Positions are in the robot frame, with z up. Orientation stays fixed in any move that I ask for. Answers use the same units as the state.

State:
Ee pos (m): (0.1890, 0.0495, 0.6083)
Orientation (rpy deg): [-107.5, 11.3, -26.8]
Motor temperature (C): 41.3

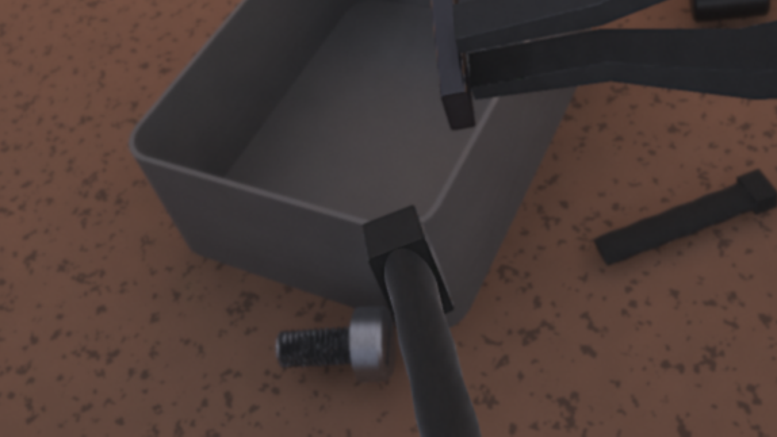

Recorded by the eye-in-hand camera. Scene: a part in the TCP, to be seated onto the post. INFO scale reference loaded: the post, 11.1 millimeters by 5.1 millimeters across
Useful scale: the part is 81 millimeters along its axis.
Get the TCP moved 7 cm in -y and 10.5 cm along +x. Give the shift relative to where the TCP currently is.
(0.1050, -0.0700, 0.0000)
